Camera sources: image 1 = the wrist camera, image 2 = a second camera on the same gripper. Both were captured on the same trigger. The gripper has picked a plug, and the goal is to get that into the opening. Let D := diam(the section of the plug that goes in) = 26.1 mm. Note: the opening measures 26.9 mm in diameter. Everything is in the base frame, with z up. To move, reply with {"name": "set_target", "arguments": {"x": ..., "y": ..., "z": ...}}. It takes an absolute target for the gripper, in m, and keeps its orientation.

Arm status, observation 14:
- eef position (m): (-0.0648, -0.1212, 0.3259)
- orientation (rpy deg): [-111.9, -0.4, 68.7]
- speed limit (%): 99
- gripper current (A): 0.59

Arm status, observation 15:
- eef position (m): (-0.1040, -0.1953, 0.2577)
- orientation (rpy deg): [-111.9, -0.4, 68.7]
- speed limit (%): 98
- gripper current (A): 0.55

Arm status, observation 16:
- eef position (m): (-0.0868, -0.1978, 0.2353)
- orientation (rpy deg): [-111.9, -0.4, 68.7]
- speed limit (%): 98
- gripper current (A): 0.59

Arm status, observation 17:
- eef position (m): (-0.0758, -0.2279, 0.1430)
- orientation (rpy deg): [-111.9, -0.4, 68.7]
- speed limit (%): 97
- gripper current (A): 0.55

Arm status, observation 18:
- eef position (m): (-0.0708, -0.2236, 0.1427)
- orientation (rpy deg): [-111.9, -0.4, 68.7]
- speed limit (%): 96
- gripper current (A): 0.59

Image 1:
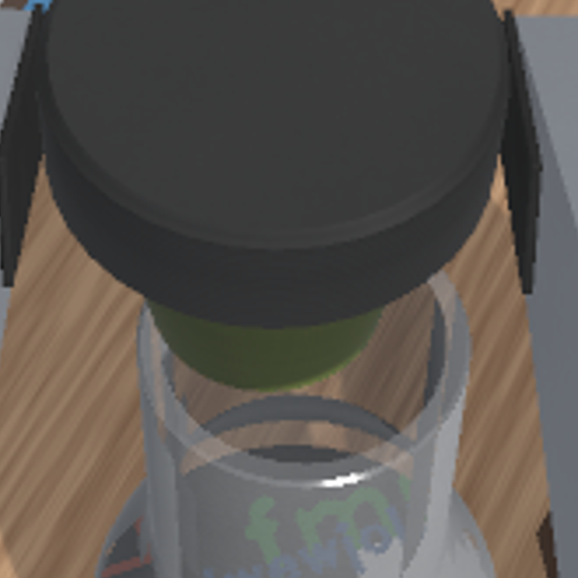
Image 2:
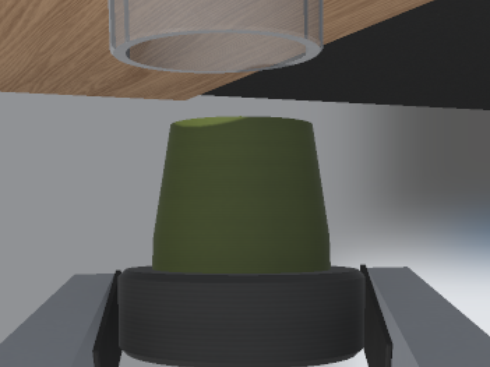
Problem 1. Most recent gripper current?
0.59 A
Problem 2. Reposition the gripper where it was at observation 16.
{"name": "set_target", "arguments": {"x": -0.0868, "y": -0.1978, "z": 0.2353}}
